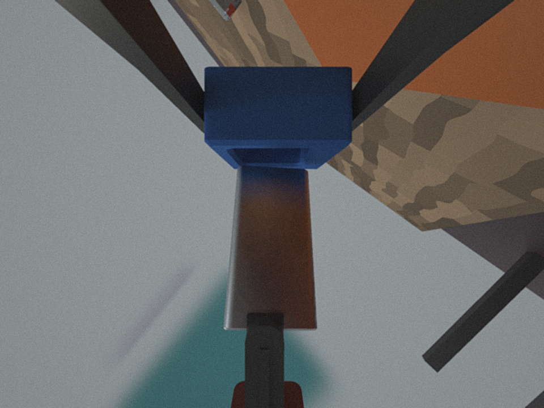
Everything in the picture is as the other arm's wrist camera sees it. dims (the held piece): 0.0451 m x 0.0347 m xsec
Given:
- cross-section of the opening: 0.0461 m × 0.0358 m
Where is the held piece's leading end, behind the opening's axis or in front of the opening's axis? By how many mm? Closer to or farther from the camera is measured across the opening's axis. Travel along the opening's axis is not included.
Can't tell exactly from this view: probably between 0 mm and 12 mm behind. A closer look or another angle would help.
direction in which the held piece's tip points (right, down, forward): [0.01, -0.91, 0.41]
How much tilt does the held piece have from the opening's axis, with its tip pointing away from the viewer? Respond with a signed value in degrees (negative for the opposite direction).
24
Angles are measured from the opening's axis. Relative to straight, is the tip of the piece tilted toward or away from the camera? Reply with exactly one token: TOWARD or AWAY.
AWAY
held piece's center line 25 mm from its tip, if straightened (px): (270, 232)
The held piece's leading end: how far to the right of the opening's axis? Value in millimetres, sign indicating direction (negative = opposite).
-1
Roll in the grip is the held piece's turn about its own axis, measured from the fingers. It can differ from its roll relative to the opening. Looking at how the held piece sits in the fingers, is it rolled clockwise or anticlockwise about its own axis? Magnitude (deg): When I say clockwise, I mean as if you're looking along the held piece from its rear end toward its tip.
4° clockwise
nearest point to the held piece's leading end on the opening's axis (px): (271, 187)
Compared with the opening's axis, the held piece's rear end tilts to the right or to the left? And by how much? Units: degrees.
1° left
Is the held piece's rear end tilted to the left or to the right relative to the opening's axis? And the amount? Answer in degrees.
1° left
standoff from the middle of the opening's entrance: 15 mm
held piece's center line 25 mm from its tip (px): (269, 230)
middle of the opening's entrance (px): (271, 159)
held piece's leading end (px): (270, 188)
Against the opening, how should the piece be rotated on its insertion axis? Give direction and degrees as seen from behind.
Anticlockwise 4°
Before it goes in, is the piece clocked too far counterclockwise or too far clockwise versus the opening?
clockwise
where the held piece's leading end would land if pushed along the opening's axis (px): (270, 162)
